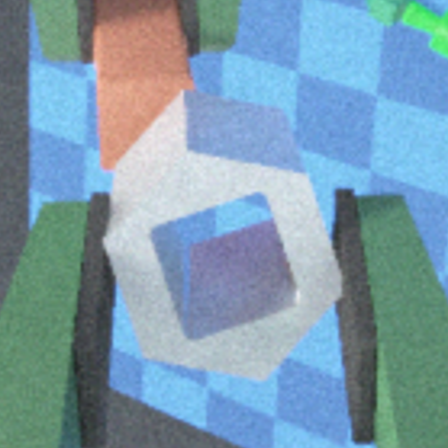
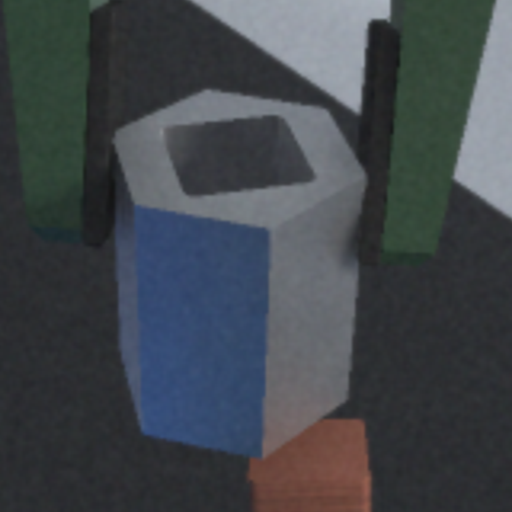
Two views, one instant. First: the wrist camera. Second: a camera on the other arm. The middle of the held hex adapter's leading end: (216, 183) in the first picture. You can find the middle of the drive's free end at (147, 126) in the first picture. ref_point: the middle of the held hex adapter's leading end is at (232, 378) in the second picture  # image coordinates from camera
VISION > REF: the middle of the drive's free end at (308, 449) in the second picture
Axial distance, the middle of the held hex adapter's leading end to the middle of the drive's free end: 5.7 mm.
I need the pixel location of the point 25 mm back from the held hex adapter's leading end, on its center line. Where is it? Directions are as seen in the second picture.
(235, 192)
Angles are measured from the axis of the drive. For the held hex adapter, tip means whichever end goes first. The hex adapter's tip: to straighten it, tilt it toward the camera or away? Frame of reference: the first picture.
Toward, by 15°.
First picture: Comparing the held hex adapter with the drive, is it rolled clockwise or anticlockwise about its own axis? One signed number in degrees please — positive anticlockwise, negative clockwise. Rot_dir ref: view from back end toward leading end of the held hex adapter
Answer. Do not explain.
16
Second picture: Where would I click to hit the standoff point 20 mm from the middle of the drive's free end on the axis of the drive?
(304, 280)
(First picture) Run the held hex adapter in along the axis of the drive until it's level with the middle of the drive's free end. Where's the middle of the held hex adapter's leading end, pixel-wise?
(211, 160)
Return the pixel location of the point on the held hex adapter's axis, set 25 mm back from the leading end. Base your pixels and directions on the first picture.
(223, 251)
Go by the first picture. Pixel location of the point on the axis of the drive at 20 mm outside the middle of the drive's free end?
(156, 209)
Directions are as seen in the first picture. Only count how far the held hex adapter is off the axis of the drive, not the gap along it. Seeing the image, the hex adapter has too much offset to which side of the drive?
The right
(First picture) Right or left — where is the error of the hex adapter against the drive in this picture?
Right
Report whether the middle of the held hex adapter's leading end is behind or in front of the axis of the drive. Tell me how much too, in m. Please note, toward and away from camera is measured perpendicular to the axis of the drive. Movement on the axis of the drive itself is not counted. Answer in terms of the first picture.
behind, 0.007 m
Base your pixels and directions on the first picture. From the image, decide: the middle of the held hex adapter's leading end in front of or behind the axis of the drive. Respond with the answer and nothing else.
behind
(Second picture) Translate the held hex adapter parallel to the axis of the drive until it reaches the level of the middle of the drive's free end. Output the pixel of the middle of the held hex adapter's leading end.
(234, 424)
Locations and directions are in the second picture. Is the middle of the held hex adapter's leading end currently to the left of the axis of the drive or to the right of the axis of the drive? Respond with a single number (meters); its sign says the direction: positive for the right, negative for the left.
-0.008
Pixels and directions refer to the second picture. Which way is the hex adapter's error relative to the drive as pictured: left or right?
Left
